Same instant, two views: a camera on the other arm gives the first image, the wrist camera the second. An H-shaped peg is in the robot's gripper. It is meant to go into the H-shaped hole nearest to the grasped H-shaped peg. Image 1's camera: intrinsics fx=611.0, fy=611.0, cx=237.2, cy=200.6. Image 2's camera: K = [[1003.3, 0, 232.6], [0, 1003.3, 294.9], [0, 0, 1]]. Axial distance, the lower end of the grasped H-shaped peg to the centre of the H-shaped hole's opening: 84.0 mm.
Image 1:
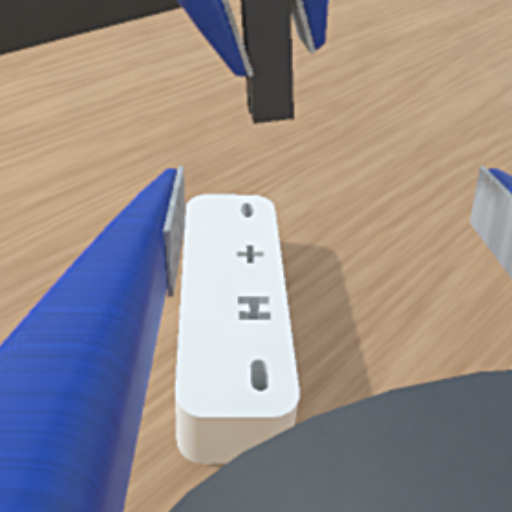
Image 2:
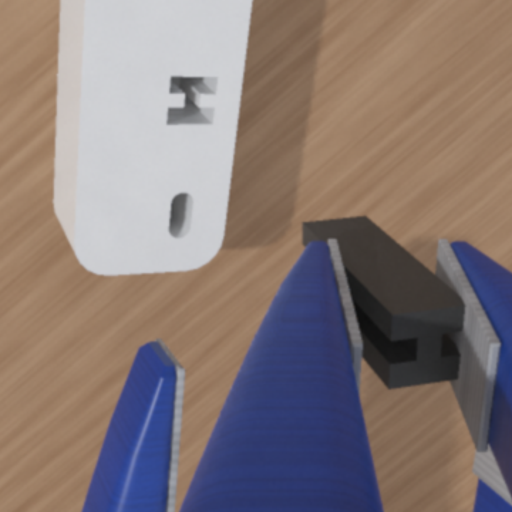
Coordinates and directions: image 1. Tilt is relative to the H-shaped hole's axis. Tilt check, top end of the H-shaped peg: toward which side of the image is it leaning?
Left
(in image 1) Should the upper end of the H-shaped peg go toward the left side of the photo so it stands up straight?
No
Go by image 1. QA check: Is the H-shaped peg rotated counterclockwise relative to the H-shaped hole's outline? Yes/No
Yes
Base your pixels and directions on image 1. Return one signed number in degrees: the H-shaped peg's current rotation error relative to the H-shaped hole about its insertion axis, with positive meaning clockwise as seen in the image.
-6
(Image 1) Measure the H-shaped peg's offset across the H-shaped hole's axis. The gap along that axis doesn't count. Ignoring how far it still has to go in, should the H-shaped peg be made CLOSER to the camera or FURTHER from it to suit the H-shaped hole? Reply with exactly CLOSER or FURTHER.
FURTHER
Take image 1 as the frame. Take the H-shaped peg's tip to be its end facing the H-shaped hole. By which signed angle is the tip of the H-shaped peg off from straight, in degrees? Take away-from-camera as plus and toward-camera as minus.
-5°
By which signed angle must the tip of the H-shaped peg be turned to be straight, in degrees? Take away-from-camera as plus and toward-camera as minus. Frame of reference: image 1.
+5°
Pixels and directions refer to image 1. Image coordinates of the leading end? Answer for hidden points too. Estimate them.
(270, 114)
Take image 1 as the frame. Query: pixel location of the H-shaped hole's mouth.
(254, 308)
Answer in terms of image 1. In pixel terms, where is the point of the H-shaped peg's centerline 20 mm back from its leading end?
(267, 48)
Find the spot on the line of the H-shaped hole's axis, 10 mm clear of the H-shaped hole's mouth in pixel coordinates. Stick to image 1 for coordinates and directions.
(256, 289)
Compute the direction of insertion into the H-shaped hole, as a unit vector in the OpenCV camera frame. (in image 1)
[-0.04, 0.81, 0.59]
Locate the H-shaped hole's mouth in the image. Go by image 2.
(192, 100)
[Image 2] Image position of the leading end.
(333, 250)
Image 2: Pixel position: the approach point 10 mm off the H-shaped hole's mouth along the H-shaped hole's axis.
(204, 113)
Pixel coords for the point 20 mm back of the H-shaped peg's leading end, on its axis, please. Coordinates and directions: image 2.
(374, 291)
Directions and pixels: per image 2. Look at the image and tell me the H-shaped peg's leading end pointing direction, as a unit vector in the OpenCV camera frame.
[-0.25, -0.38, 0.89]
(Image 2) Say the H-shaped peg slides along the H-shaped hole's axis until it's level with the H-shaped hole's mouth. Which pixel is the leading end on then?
(191, 105)
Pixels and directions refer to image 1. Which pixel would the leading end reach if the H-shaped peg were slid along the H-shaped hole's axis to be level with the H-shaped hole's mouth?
(254, 310)
